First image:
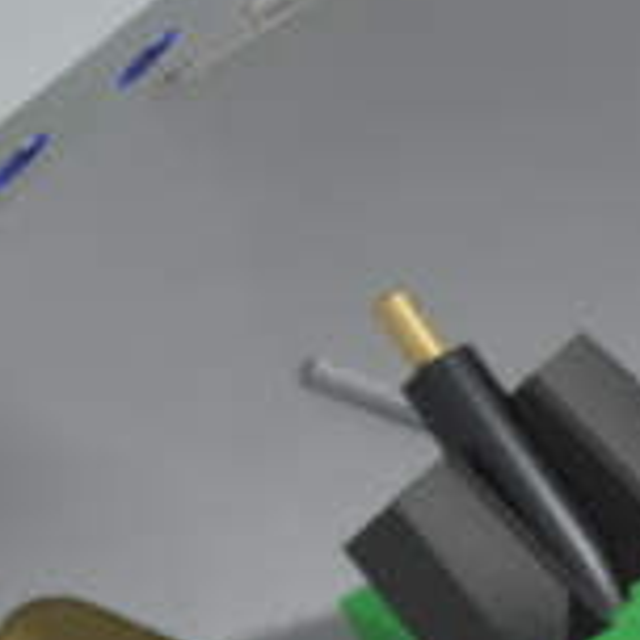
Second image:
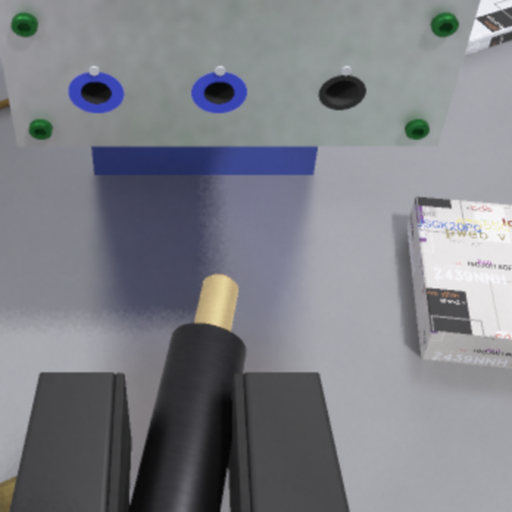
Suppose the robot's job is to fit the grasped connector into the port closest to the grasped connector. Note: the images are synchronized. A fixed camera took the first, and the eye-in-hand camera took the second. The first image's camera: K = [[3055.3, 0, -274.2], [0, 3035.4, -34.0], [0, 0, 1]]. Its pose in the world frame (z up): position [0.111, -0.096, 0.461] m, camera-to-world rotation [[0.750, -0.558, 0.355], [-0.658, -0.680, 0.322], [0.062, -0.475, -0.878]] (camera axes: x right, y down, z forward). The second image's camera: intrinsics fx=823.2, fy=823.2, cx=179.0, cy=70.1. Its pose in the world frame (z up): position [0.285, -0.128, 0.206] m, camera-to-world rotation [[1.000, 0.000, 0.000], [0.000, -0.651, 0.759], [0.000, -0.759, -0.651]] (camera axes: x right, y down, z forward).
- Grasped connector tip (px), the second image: (221, 282)
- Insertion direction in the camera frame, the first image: [-0.66, -0.68, 0.32]
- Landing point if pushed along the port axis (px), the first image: (142, 58)
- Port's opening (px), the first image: (147, 58)
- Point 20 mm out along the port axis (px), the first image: (253, 162)
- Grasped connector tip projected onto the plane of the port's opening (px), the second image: (212, 86)
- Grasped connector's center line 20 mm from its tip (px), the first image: (477, 426)
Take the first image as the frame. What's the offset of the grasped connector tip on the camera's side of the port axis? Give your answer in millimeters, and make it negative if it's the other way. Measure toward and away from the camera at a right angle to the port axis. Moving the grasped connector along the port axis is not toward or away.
2.1
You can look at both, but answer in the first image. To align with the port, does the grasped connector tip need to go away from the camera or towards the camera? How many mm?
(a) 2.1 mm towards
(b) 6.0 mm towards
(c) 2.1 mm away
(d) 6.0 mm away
c
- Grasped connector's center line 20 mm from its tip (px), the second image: (196, 404)
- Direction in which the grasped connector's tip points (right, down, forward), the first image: [-0.49, -0.78, 0.39]
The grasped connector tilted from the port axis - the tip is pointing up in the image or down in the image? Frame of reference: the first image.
Up
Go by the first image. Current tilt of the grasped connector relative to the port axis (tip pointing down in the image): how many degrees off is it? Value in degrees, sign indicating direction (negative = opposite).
-11
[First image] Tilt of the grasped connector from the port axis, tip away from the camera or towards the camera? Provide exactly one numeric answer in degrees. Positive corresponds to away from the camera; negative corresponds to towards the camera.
6
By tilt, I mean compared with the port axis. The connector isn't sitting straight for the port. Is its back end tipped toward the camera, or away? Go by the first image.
Toward
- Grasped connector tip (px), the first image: (386, 297)
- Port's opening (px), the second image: (219, 92)
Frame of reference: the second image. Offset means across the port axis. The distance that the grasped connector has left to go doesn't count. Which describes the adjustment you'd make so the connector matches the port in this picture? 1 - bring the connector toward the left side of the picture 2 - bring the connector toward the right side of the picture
2
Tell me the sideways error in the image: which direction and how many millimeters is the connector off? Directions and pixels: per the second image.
Left, 1.2 mm
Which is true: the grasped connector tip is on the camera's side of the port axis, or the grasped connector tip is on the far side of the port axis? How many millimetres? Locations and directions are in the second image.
1.8 mm to the camera's side
